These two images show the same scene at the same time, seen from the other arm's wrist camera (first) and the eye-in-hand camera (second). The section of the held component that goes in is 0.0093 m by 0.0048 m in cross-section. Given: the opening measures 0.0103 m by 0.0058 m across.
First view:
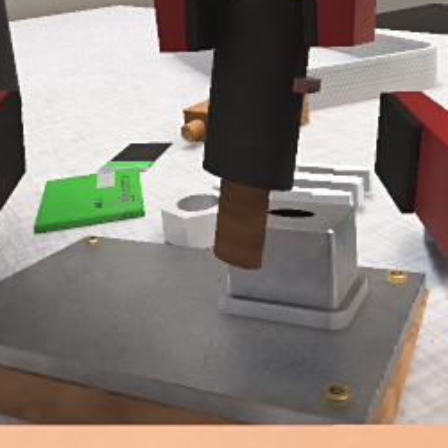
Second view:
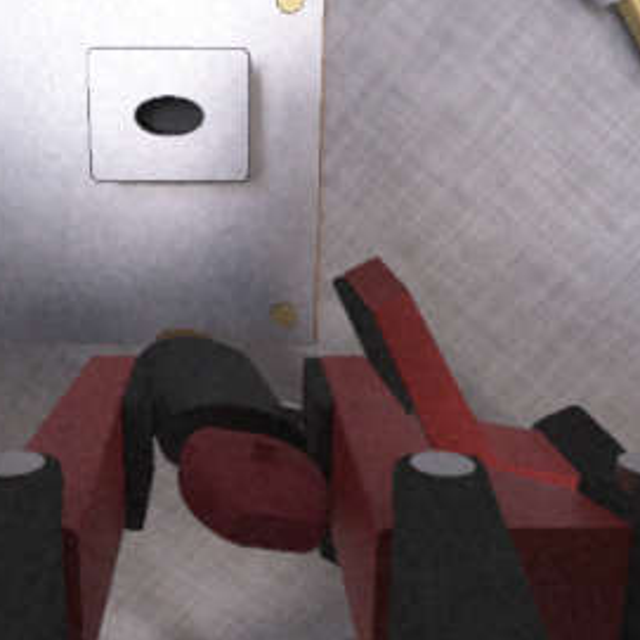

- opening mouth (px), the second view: (169, 116)
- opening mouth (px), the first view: (291, 213)
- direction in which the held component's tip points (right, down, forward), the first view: [-0.10, 0.98, 0.16]
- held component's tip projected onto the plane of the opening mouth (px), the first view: (237, 270)
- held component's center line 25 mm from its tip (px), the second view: (208, 392)
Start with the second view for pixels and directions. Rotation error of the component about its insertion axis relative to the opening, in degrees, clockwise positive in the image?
+11.9
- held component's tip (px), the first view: (236, 260)
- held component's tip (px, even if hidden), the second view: (185, 343)
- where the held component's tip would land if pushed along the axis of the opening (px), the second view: (185, 340)
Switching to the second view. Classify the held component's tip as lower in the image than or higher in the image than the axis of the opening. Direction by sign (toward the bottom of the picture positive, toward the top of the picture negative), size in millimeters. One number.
33.2
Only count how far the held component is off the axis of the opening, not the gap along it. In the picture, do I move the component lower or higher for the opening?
Move it higher in the picture.
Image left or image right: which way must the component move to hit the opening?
Image left
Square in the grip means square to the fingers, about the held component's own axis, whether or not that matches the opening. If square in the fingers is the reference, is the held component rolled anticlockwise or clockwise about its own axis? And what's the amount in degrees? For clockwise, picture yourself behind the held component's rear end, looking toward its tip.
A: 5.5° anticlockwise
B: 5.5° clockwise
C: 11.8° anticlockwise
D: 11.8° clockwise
D
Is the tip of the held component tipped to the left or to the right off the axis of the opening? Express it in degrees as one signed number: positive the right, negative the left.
-9.4
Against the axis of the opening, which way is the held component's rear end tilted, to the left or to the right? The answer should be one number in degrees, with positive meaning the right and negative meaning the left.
9.4
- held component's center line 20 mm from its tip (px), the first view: (249, 143)
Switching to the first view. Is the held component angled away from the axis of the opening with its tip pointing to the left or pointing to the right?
left
